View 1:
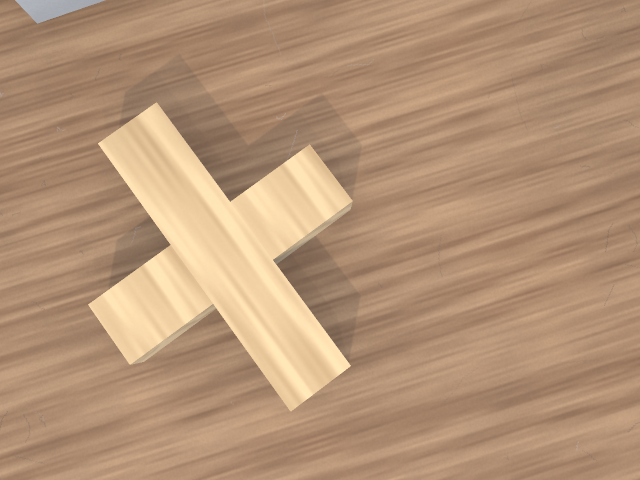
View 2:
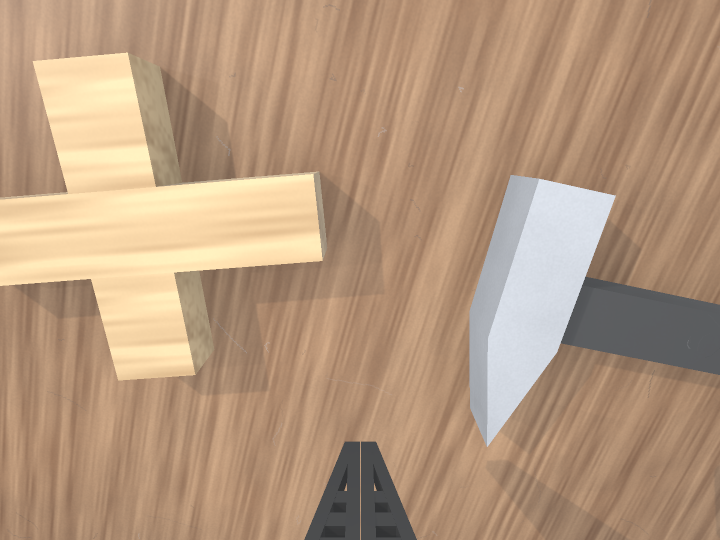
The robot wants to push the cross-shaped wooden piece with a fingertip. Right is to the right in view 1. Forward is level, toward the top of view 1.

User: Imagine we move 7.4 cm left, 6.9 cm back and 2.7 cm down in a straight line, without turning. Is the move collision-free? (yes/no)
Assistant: yes
